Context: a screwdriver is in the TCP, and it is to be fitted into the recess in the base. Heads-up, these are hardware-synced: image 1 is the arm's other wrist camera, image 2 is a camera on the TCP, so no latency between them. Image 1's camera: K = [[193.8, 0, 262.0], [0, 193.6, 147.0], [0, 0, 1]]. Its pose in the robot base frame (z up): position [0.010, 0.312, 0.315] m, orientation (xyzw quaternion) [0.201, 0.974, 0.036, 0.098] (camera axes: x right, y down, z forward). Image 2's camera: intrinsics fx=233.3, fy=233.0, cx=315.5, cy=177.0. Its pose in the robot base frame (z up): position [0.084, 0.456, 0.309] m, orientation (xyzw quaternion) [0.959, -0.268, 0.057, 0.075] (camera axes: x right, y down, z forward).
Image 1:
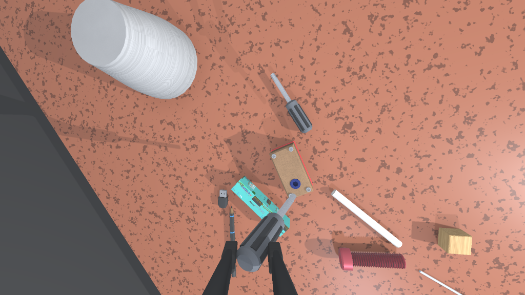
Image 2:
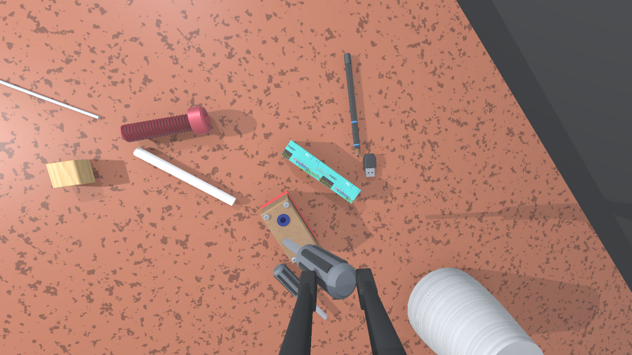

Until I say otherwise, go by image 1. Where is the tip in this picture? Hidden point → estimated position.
(293,195)
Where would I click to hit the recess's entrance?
(295,184)
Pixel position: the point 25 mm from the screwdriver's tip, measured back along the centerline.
(286,206)
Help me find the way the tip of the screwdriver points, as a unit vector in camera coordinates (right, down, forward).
[0.45, -0.21, 0.87]
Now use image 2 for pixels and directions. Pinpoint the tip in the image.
(285,241)
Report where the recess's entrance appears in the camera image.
(283,220)
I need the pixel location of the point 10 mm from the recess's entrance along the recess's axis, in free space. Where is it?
(283,223)
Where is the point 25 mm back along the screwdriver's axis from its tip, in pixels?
(295,247)
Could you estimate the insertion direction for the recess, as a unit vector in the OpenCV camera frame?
[-0.15, -0.11, 0.98]
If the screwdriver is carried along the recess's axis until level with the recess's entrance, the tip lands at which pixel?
(284,222)
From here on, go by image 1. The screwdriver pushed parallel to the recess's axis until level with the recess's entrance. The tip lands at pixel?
(294,181)
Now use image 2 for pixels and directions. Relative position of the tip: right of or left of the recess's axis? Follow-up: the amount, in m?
0.0015 m right
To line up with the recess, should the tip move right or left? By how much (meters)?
0.0015 m left
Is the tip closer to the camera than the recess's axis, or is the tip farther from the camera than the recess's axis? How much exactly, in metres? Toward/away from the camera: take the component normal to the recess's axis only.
0.0031 m farther
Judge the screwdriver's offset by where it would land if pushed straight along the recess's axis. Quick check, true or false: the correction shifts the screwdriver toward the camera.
True
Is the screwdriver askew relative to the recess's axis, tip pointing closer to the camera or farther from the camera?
farther
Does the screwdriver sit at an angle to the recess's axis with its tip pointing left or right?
left
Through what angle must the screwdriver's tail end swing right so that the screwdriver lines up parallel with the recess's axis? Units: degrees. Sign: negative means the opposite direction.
-16.1
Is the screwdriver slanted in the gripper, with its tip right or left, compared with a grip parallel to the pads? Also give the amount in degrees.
27.8° left
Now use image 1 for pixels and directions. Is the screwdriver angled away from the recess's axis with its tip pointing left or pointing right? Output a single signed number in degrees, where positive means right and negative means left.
+16.6
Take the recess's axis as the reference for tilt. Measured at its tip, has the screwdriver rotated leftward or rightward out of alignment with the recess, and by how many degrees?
Rightward, 16.6°
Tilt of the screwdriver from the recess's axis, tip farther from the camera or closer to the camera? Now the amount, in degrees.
7.3° closer
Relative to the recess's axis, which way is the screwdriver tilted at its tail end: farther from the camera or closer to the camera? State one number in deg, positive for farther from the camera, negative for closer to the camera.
+7.3
